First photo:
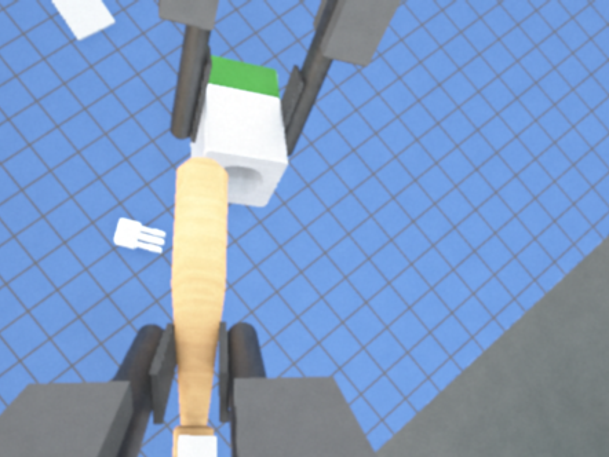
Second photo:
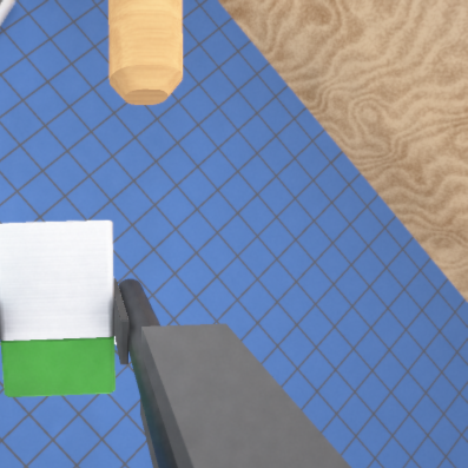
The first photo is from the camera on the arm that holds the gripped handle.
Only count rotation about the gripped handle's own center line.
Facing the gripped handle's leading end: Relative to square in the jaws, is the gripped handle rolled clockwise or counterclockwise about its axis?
counterclockwise

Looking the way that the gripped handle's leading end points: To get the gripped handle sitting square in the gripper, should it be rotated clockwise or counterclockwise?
counterclockwise

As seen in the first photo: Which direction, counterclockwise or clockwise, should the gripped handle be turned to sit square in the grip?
counterclockwise

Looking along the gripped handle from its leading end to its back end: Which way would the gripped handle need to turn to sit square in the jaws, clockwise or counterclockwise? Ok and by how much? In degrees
clockwise, 13°
